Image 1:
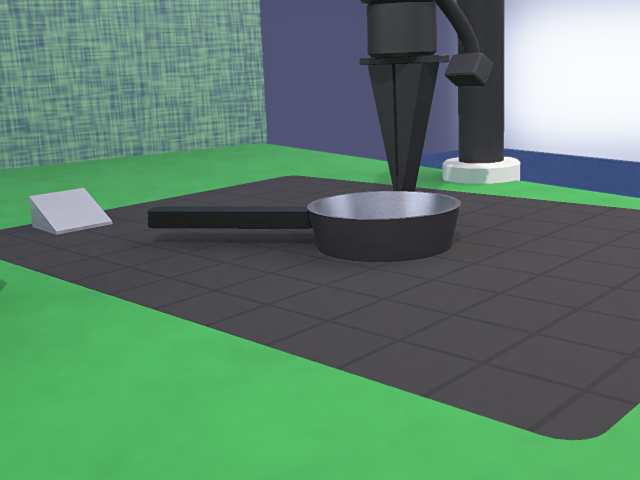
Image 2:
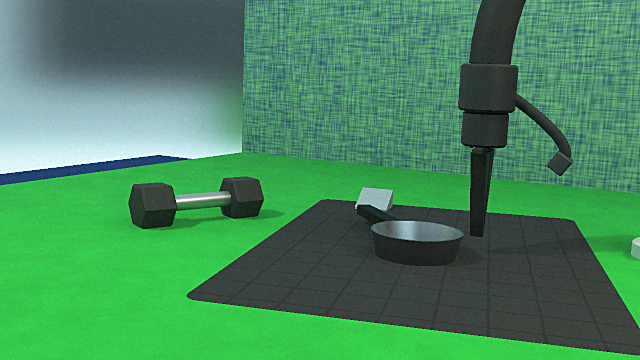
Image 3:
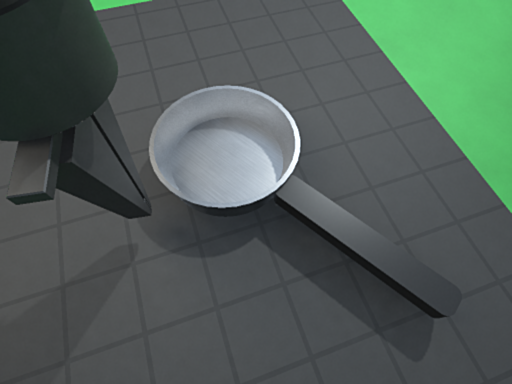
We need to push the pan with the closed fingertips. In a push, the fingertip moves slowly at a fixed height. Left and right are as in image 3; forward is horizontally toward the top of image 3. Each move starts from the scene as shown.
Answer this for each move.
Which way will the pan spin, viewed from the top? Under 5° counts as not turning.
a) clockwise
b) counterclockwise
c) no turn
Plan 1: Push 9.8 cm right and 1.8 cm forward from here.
b
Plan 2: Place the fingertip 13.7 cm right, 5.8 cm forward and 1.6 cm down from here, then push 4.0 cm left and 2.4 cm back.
a
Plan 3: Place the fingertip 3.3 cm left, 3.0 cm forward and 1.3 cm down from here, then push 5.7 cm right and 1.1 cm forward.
c
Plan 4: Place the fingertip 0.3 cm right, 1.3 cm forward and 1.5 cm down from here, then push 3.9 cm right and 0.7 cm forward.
b
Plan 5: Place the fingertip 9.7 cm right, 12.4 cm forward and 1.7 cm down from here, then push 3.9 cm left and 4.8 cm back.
b
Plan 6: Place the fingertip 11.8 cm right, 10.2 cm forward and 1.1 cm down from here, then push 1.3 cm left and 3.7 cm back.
a
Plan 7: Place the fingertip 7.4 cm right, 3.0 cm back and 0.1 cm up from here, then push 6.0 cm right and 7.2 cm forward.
b
